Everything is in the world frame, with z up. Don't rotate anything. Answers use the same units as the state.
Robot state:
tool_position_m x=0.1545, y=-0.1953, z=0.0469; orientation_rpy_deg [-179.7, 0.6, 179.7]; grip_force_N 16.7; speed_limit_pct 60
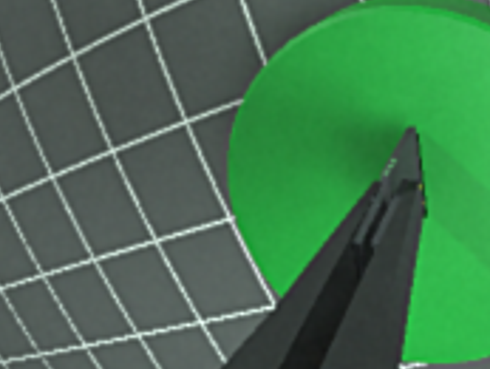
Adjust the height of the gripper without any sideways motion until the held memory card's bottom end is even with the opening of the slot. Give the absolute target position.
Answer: x=0.1545, y=-0.1953, z=0.0456
